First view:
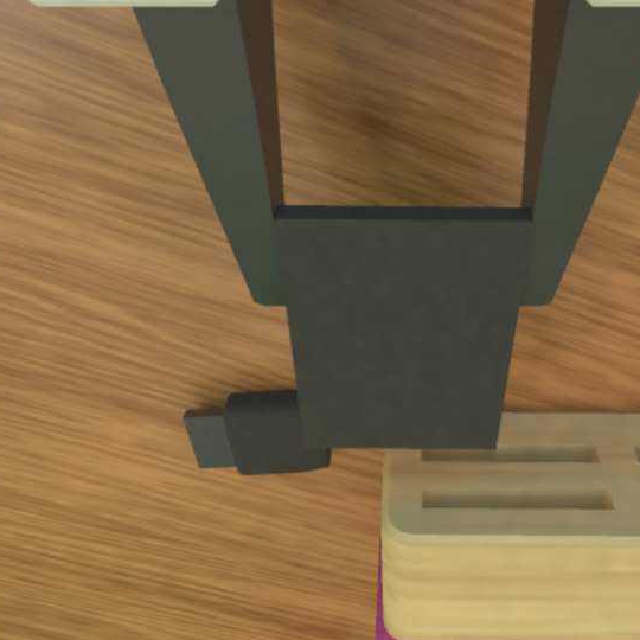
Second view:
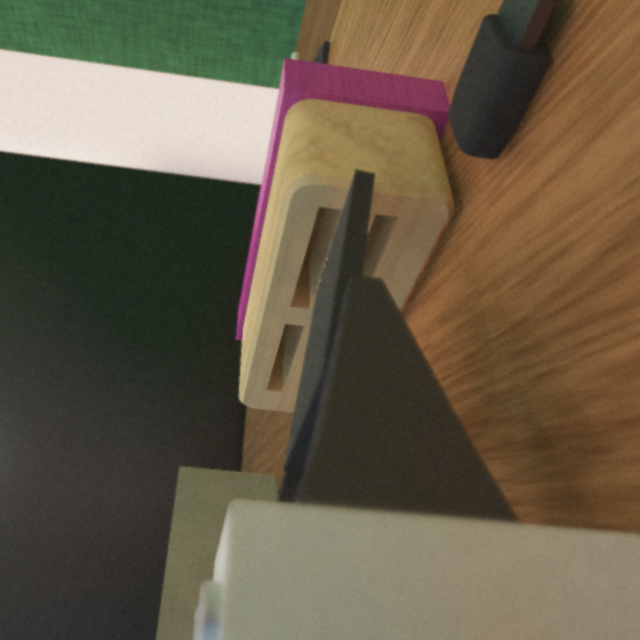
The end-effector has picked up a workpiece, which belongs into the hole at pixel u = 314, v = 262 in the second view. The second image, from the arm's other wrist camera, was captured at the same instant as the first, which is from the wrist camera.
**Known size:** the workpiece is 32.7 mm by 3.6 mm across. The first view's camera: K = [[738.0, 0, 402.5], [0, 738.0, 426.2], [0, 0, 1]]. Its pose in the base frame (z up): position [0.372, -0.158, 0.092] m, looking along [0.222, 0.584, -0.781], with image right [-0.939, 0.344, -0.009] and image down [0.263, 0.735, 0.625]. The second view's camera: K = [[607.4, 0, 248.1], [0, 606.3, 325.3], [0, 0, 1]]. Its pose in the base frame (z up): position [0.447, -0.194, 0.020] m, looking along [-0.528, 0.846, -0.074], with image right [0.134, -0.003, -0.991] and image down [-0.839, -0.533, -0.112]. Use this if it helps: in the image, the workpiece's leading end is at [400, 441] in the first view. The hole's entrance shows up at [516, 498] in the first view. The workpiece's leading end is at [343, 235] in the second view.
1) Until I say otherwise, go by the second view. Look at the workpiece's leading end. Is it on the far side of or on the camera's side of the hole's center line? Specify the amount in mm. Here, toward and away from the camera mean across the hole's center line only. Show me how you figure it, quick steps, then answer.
The second view: leading end at [343, 235], hole at [314, 262]
The first view: leading end at [400, 441], hole at [516, 498]
Let g be the gap along the axis, d the offset away from the second view's camera, and s the offset to the right in the second view
s ≈ 6.7 mm
In the second view it looks -5.1 mm out along the axis: 0.72 g + 0.69 d - 0.02 s = -5.1
In the first view it looks -20.9 mm across the axis (right is positive): 0.89 d - 0.45 s = -20.9
Solving: g = 12.4 mm, d = -20.1 mm
Answer: camera's side, 20.1 mm

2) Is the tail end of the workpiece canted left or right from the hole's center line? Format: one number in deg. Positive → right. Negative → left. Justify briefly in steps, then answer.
Leading end at [343, 235]
30 mm back along its center line: [323, 355]
If it were straight, that would be at [352, 359]
The difference has a component of 29.1 px left
At about 5.96 px/mm, that's 29.1 / 5.96 = 4.9 mm
Its tail end leans asin(4.9 / 30) = 9° that way, so its leading end points right
Answer: -9

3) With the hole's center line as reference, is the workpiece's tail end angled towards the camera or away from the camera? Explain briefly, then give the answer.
If it were straight, the workpiece would be seen about 44° from end-on
It's seen about 43° from end-on
Its tail end leans 44 - 43 = 1° towards the camera, so its leading end points away from the camera
Answer: towards
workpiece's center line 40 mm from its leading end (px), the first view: [403, 244]
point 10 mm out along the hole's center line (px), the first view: [521, 456]
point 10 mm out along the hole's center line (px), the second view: [315, 294]
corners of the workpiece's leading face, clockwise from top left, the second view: [355, 168], [375, 172], [333, 290], [317, 286]
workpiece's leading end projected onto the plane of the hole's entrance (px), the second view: [340, 195]
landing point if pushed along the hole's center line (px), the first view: [400, 493]
